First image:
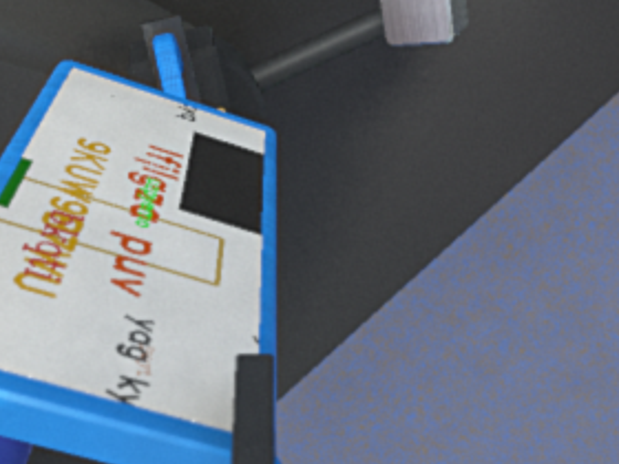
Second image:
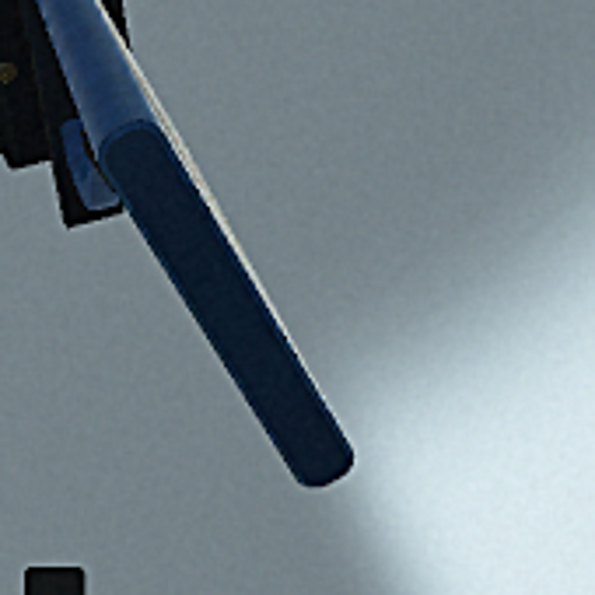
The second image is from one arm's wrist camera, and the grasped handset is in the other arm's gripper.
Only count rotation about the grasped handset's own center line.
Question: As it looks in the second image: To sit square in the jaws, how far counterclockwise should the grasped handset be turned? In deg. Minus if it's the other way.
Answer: -20

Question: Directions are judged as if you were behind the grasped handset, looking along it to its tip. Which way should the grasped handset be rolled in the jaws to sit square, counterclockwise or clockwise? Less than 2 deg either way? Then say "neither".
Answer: Counterclockwise

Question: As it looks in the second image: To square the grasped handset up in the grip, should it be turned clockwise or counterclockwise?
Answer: Clockwise

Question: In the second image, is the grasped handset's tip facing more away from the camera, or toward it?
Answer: Toward

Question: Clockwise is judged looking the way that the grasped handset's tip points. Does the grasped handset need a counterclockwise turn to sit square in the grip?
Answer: Yes
